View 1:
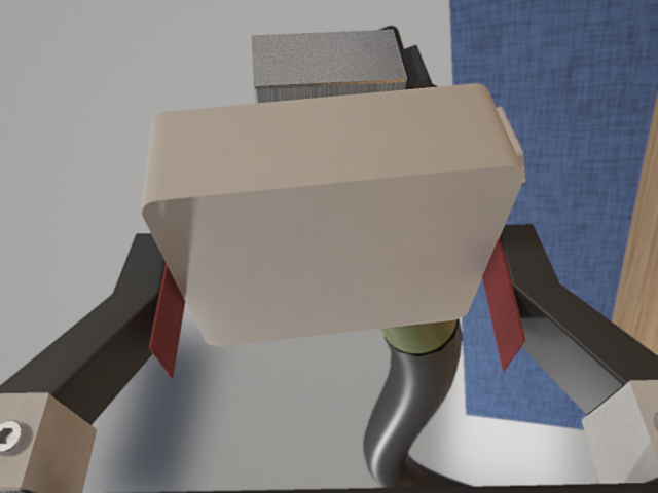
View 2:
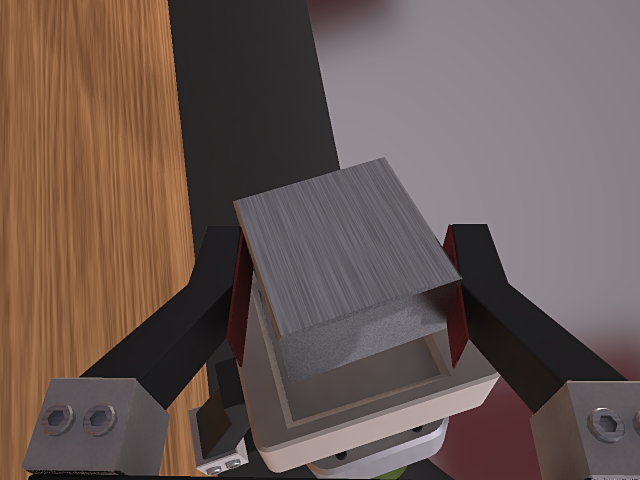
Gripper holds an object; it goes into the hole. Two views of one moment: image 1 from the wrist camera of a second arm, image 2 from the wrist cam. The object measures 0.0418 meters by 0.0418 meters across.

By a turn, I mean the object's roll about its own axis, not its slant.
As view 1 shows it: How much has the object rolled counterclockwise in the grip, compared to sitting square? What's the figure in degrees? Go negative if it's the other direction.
-21
